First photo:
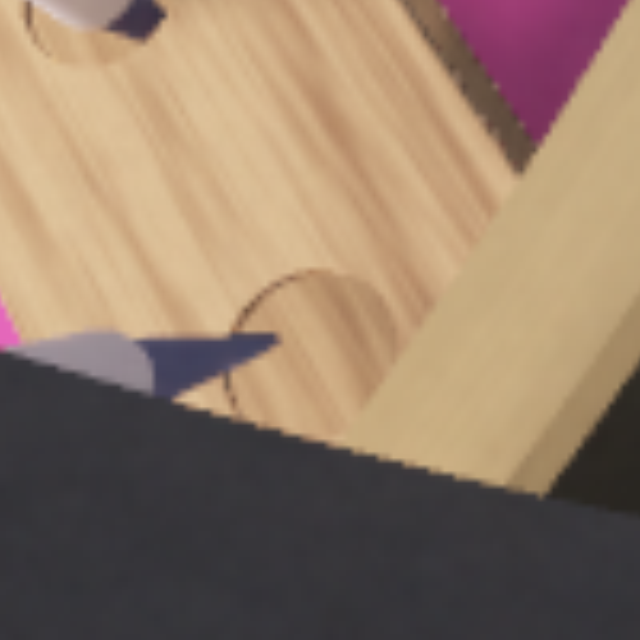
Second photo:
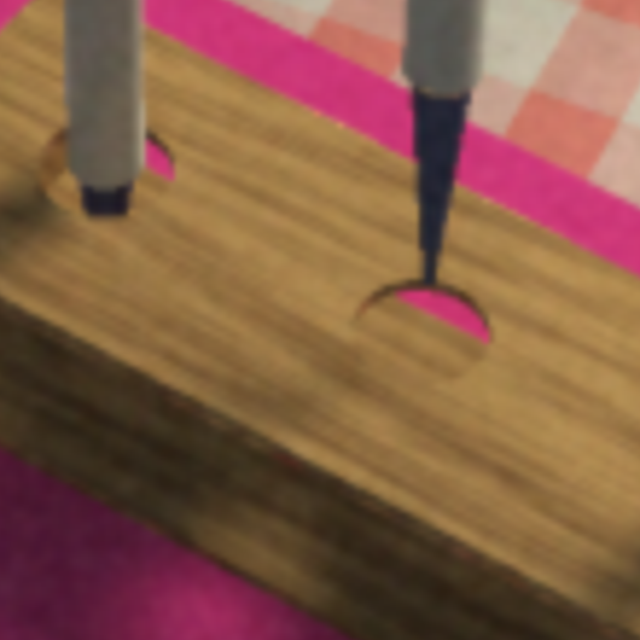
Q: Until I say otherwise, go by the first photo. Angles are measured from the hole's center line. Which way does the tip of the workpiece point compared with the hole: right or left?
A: Right
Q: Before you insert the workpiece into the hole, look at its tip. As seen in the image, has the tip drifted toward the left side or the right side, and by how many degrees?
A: The right side, 11 degrees
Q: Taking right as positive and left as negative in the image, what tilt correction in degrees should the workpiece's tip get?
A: -11°
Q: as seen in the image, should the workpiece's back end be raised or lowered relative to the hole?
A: it should be raised.
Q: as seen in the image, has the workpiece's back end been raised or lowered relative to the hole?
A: it's been lowered.
